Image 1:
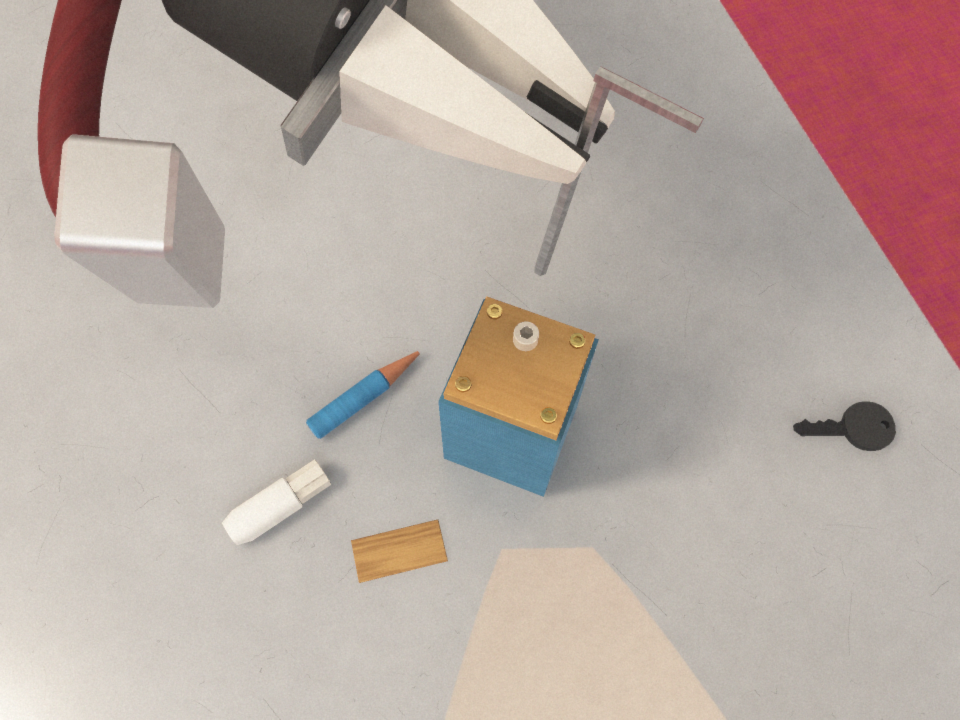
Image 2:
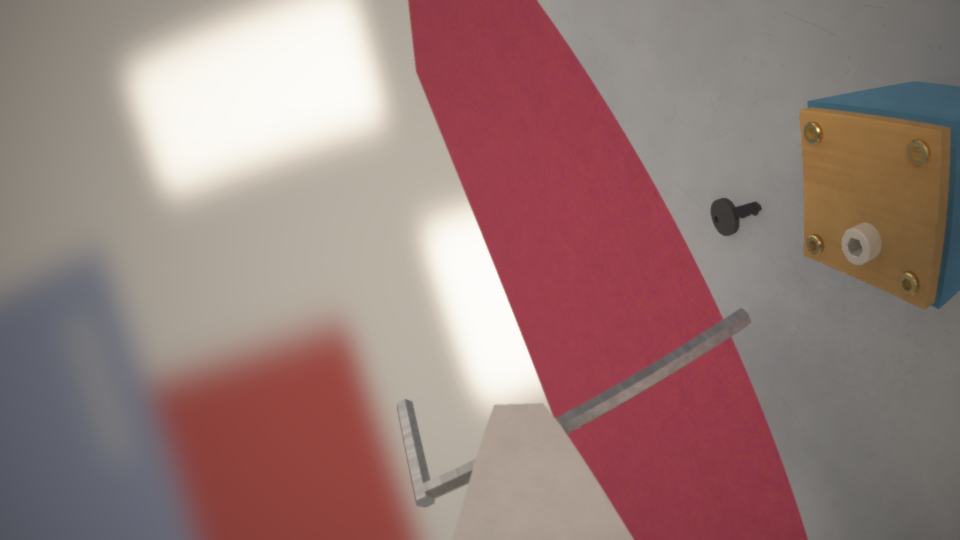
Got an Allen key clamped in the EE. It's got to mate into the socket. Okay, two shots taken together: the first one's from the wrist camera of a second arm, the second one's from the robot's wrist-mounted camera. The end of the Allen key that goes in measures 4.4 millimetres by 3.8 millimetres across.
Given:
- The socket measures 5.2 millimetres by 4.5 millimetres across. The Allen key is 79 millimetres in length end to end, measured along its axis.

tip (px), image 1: [539, 271]
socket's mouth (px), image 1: [526, 332]
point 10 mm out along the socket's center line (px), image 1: [528, 320]
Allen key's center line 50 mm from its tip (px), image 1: [578, 156]
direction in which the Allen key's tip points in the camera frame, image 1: [-0.15, 0.55, 0.82]
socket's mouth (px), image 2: [854, 247]
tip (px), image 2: [745, 316]
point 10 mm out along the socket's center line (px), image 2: [831, 259]
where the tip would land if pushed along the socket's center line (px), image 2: [851, 260]
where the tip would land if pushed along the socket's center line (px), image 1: [532, 324]
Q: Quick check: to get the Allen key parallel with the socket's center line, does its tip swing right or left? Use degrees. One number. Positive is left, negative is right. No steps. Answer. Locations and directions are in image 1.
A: -7
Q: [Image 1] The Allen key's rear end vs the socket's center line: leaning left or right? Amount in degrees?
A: right, 7°
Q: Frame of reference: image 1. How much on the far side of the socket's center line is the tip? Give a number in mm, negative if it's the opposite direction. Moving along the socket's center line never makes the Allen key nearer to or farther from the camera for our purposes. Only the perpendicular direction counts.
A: 4
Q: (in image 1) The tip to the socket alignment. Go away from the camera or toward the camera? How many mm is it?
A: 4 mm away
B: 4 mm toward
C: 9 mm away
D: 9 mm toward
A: B
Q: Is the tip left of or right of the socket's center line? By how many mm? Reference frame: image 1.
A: right, 2 mm
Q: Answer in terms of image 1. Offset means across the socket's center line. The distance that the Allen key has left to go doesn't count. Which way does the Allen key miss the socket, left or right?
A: right
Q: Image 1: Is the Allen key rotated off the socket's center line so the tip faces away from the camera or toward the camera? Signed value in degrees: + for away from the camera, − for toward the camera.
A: -12
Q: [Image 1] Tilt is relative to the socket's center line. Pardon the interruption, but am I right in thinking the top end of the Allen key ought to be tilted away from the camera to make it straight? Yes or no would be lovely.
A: No
